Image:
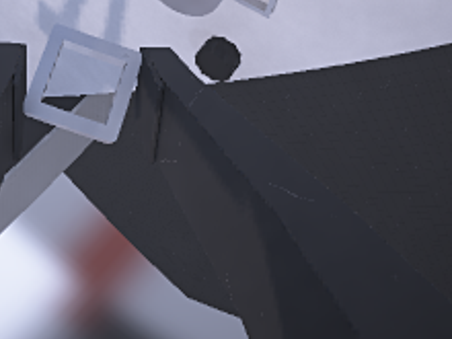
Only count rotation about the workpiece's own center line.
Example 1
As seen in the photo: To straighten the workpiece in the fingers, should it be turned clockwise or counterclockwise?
counterclockwise
